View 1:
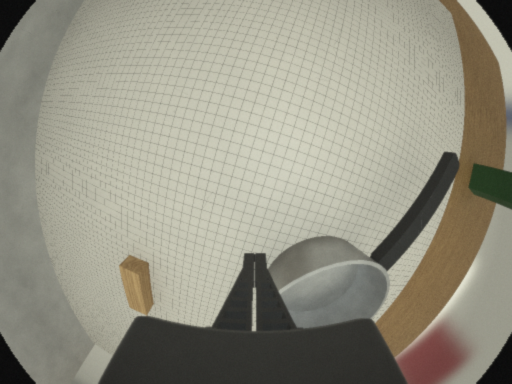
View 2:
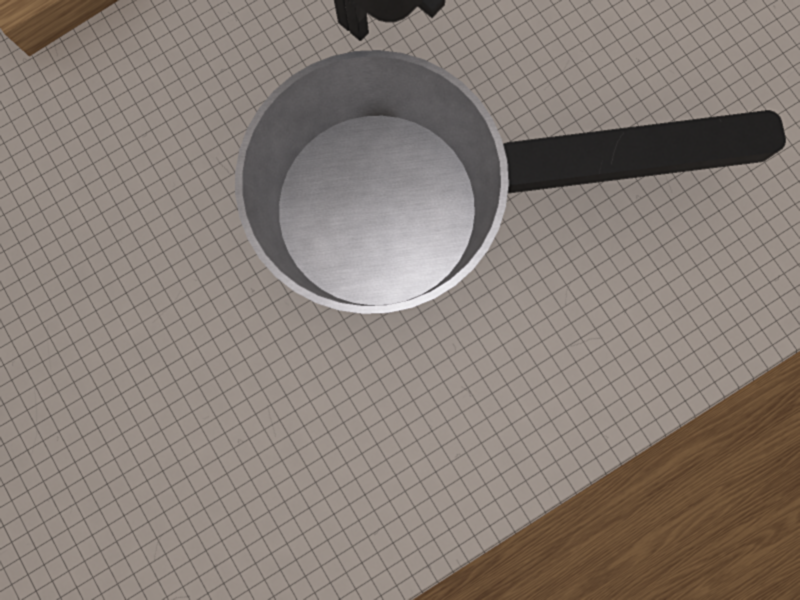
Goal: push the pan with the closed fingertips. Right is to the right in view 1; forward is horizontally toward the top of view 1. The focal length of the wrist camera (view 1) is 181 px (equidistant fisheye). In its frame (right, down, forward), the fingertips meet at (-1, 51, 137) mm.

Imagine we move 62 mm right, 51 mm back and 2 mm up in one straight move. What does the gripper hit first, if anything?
The pan

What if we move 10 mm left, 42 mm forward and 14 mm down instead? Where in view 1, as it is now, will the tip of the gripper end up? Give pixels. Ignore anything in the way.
(241, 199)

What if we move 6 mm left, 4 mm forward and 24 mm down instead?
(248, 237)
